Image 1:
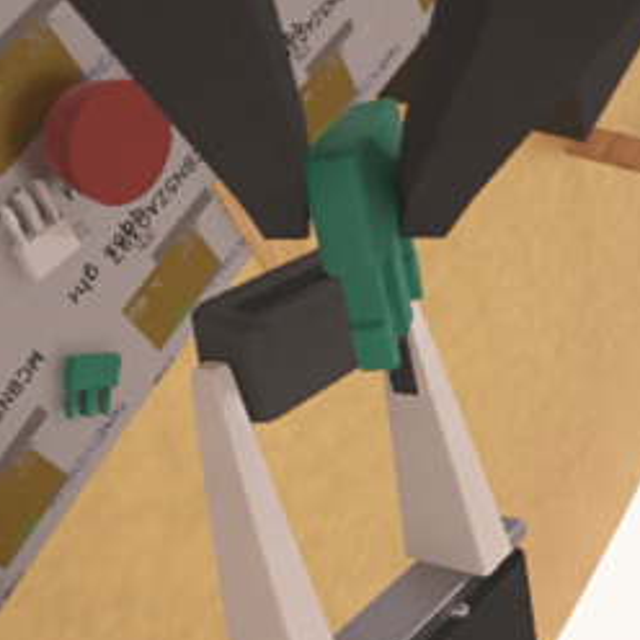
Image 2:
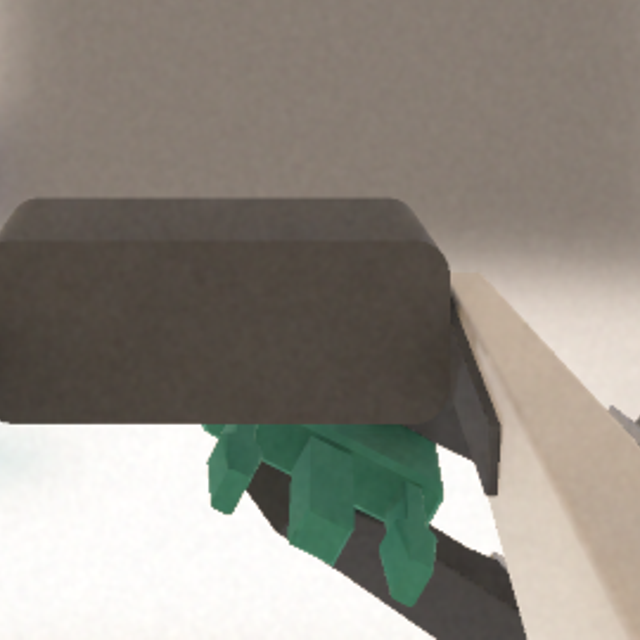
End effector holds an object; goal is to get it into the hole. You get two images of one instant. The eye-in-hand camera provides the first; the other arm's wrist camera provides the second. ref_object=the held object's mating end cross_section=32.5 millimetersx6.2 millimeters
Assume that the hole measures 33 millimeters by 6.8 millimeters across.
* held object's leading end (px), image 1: (394, 329)
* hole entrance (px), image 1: (297, 283)
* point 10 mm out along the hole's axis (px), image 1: (292, 238)
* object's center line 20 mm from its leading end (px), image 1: (372, 223)
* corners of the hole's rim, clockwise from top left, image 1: (228, 308), (335, 256), (359, 261), (252, 315)
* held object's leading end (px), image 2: (321, 538)
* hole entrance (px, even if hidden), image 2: (247, 292)
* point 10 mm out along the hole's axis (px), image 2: (245, 269)
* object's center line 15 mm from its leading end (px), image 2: (321, 474)
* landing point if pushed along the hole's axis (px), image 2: (321, 542)
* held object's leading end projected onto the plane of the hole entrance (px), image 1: (394, 335)
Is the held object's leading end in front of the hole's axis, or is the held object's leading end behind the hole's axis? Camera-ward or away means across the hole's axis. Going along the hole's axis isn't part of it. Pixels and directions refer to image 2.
behind
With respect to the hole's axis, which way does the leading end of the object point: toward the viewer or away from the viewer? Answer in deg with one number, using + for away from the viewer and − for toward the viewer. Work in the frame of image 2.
4.7
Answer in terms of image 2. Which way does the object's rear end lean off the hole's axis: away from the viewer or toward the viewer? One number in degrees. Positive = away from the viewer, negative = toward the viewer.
-4.7
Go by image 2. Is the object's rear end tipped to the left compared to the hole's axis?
no
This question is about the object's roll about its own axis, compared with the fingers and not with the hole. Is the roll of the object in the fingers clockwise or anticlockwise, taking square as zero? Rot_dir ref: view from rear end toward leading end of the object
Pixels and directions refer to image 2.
clockwise
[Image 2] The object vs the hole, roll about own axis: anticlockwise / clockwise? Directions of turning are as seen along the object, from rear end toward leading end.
anticlockwise
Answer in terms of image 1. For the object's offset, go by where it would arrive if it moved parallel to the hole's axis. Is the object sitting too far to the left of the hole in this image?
No
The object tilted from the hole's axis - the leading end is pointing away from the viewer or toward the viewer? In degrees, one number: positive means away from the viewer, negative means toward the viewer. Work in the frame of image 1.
0.4
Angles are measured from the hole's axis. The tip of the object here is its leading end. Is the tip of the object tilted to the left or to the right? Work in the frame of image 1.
The tip is tilted to the right.
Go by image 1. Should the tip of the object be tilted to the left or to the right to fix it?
The tip should be tilted to the left.
